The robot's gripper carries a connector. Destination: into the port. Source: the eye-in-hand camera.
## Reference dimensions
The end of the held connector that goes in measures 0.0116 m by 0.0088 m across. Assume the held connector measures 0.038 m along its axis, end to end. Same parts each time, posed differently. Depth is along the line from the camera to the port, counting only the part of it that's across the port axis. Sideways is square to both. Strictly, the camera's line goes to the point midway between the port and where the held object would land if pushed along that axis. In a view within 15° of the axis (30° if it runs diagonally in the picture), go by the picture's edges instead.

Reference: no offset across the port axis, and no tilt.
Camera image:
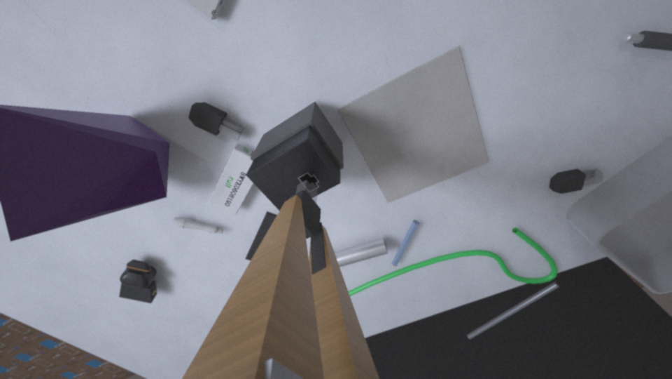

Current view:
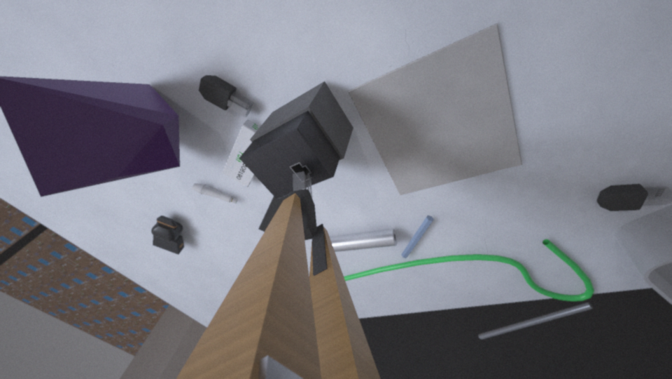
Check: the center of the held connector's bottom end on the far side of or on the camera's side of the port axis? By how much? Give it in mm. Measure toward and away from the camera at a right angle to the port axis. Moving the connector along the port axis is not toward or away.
Far side, 0.1 mm
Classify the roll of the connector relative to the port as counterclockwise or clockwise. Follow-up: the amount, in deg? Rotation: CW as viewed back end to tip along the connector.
Clockwise, 23 degrees
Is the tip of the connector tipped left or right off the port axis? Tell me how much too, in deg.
Left, 21 degrees
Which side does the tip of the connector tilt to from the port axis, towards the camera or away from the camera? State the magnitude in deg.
Towards, 2 degrees
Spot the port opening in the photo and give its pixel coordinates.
[300, 172]

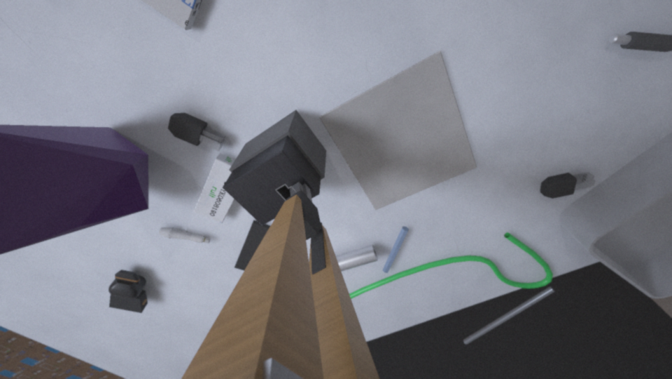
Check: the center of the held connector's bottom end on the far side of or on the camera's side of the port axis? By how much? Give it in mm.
Camera's side, 5.2 mm
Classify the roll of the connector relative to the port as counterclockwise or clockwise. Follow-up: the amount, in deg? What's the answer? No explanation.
Clockwise, 1 degree
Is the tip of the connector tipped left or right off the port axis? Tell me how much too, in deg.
Left, 9 degrees
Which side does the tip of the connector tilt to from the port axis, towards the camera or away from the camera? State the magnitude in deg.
Away, 5 degrees
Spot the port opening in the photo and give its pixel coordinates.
[286, 194]

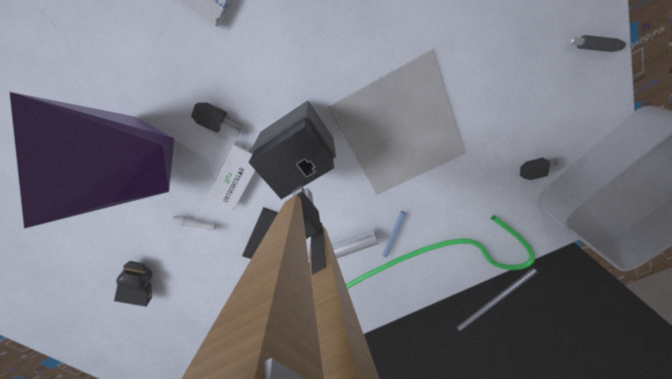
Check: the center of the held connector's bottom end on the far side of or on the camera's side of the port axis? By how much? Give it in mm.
Far side, 3.8 mm
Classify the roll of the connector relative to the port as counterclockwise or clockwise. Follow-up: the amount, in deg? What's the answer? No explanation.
0 degrees
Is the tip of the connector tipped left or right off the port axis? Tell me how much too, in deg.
Left, 4 degrees
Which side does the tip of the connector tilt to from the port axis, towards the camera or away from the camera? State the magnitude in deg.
Away, 5 degrees
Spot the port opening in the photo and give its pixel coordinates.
[305, 168]

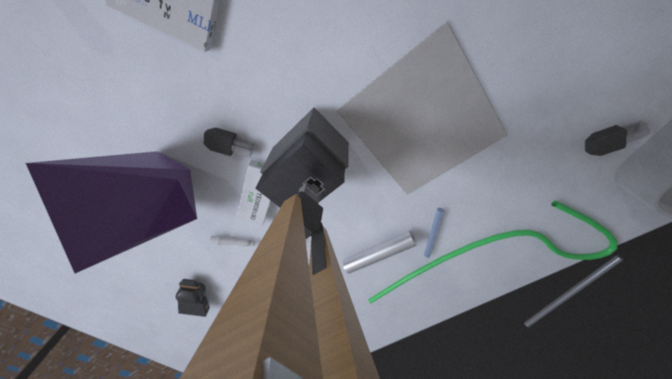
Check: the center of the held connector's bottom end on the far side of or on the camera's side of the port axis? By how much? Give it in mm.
Camera's side, 3.1 mm
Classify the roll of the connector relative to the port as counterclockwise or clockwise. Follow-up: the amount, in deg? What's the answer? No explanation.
Counterclockwise, 2 degrees
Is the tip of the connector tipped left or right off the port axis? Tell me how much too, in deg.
Right, 2 degrees
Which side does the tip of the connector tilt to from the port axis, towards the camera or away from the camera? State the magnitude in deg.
Away, 3 degrees
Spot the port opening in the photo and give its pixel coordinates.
[313, 186]

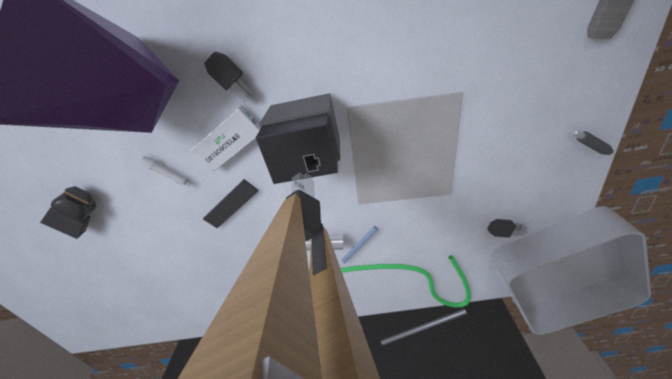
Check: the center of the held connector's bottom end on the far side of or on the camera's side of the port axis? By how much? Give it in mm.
Camera's side, 3.0 mm
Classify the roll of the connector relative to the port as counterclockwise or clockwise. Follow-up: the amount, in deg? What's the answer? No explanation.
Counterclockwise, 32 degrees
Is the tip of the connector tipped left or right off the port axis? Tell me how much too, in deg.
Left, 7 degrees
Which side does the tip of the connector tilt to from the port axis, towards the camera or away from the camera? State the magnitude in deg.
Towards, 15 degrees
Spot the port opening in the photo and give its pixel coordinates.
[310, 163]

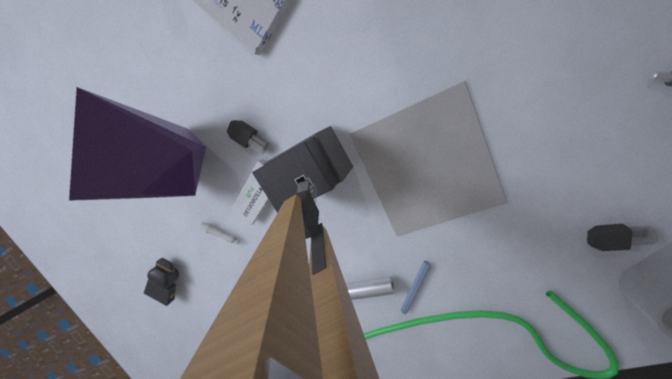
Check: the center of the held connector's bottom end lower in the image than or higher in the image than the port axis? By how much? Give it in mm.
Higher, 4.4 mm
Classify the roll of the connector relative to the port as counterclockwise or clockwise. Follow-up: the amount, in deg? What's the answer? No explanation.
Clockwise, 12 degrees
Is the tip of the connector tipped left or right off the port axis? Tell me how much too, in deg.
Left, 13 degrees
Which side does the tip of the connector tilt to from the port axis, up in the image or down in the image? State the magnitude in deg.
Up, 14 degrees
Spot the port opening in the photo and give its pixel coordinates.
[303, 185]

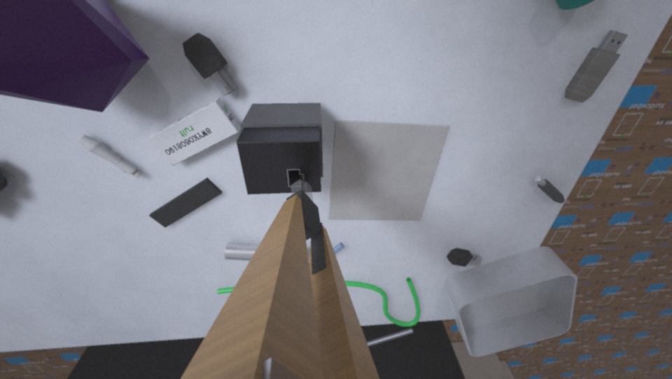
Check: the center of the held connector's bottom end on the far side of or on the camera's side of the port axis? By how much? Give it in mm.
Far side, 2.6 mm
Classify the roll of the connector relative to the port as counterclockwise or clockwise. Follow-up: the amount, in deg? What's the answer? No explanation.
Counterclockwise, 32 degrees
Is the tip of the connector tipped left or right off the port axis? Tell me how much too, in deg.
Left, 4 degrees
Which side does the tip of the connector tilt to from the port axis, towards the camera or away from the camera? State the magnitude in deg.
0 degrees
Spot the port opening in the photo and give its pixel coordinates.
[294, 178]
